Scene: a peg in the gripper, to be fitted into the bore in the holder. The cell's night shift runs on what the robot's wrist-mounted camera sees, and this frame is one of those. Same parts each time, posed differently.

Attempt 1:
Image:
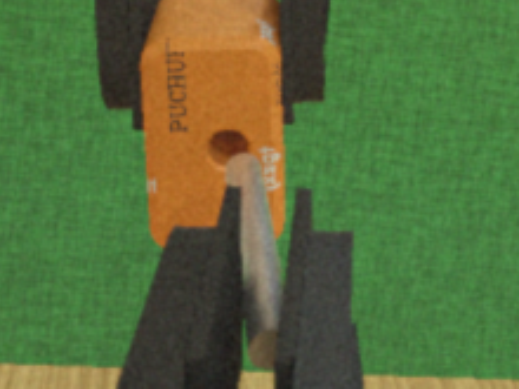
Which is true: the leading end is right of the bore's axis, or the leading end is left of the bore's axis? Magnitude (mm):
2.2 mm right
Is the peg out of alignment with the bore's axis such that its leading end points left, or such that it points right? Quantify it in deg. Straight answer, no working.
7.6° left
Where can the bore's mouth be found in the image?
[228, 150]

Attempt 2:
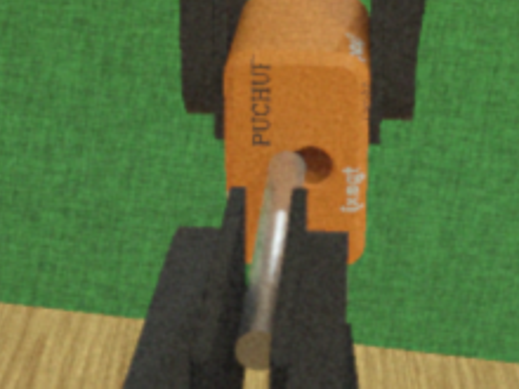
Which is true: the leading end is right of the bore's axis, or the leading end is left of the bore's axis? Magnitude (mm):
3.1 mm left
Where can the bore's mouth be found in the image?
[311, 167]

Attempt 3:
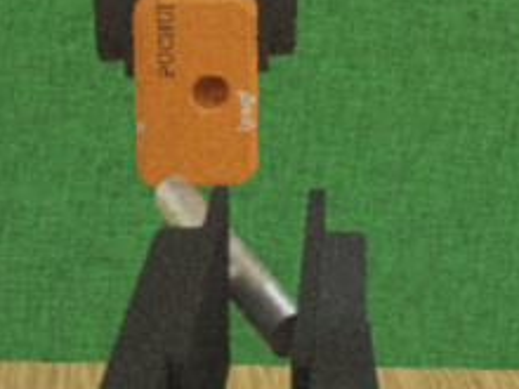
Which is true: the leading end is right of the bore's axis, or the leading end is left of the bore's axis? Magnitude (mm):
4.2 mm left
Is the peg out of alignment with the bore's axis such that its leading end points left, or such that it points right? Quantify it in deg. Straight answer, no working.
24.7° left
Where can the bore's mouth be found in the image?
[210, 93]

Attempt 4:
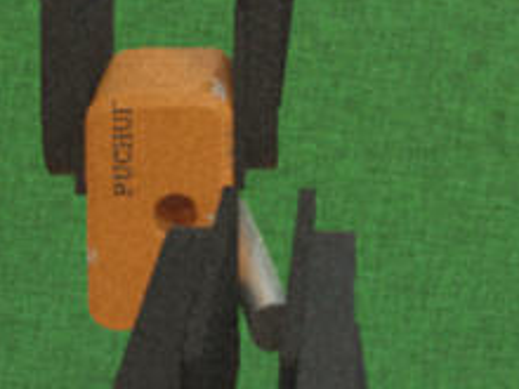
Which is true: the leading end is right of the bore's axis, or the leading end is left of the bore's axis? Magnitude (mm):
7.2 mm right
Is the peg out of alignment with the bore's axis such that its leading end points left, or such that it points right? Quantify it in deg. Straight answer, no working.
8.1° left
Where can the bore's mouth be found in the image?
[174, 216]

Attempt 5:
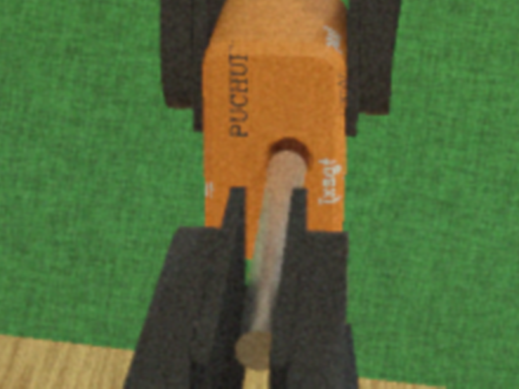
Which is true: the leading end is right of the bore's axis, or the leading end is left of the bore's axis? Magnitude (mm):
0.0 mm
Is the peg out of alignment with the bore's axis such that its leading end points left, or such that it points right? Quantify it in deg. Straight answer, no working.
0.0°
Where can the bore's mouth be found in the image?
[288, 159]

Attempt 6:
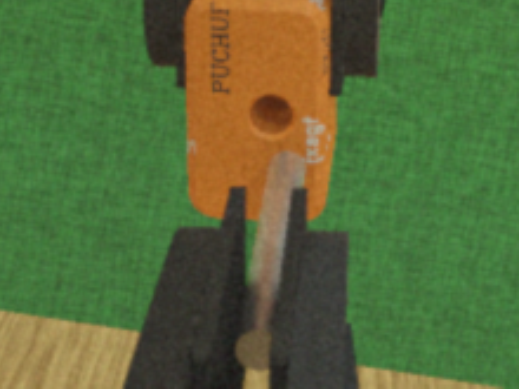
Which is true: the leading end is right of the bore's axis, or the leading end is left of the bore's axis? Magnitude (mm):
3.6 mm right
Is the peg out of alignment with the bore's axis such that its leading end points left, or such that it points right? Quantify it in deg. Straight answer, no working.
2.4° left
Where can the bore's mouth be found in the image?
[270, 117]

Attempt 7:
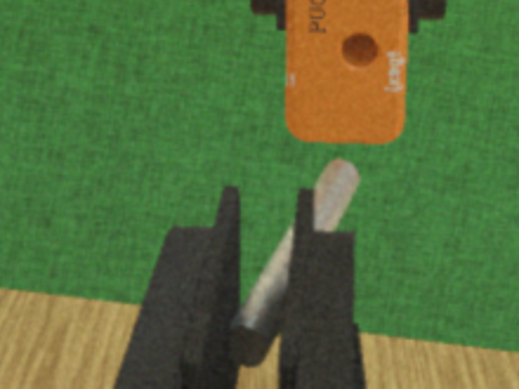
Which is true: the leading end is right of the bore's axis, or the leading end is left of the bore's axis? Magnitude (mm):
1.7 mm left
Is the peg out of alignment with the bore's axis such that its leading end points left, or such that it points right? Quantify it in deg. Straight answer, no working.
16.0° right
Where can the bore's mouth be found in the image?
[359, 52]

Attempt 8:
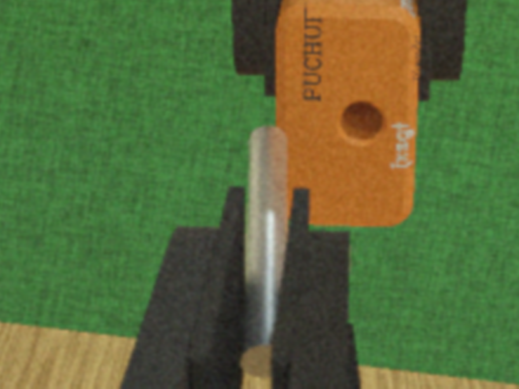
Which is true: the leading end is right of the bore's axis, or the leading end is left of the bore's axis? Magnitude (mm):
11.8 mm left
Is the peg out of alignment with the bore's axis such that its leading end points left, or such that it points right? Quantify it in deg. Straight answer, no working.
6.3° left
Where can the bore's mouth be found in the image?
[361, 123]
